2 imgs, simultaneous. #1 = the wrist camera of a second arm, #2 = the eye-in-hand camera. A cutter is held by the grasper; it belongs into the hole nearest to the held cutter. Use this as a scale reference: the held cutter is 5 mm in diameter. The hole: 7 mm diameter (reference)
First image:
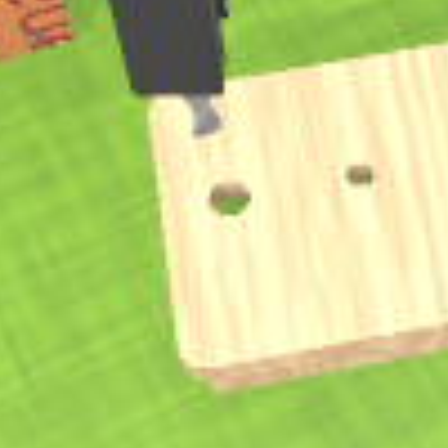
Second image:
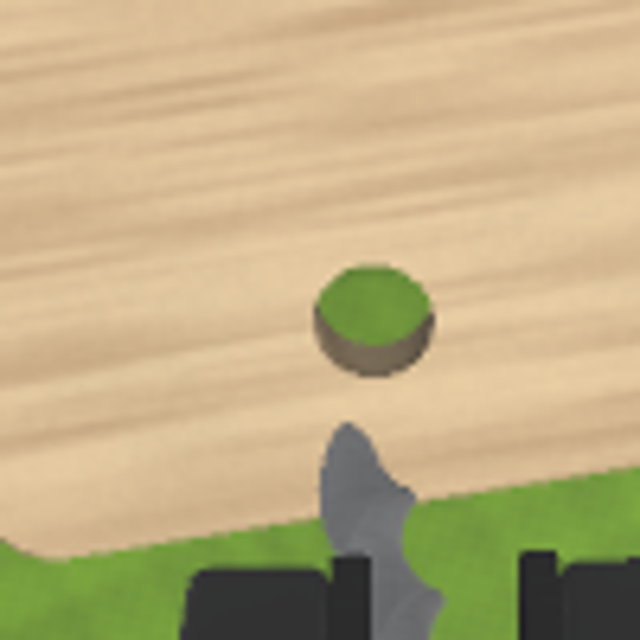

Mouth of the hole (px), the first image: (229, 198)
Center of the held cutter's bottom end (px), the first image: (206, 128)
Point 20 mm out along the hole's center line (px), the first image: (210, 131)
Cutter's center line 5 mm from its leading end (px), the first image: (201, 113)
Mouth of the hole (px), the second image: (373, 321)
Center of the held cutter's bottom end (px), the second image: (359, 464)
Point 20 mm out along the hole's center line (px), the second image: (369, 454)
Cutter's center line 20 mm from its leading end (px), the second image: (397, 625)
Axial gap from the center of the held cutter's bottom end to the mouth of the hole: 20.1 mm
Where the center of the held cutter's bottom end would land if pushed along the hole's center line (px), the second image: (364, 330)
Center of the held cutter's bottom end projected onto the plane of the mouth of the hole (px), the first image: (226, 195)
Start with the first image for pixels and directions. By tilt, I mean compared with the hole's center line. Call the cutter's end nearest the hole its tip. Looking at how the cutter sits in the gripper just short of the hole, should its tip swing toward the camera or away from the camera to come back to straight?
Its tip should swing 6° toward the camera.
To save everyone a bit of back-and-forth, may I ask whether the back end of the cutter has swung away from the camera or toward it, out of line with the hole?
Toward
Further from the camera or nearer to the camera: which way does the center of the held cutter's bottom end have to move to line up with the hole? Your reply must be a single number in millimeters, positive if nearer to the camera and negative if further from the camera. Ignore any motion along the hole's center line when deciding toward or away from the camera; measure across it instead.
0.7
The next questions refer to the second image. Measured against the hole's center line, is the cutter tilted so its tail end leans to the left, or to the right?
Right
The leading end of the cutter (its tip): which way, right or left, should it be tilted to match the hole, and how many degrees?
Right, 6°
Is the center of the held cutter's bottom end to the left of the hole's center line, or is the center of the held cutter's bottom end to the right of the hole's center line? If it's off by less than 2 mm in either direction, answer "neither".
neither
